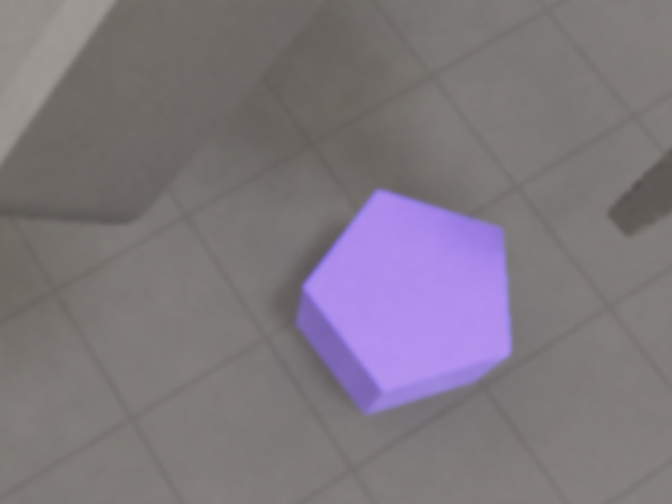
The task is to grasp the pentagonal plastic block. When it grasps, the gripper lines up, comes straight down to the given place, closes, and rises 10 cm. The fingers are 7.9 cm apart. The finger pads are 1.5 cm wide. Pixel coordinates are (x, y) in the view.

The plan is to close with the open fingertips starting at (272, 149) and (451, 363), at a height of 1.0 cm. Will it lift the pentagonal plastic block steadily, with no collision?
No.
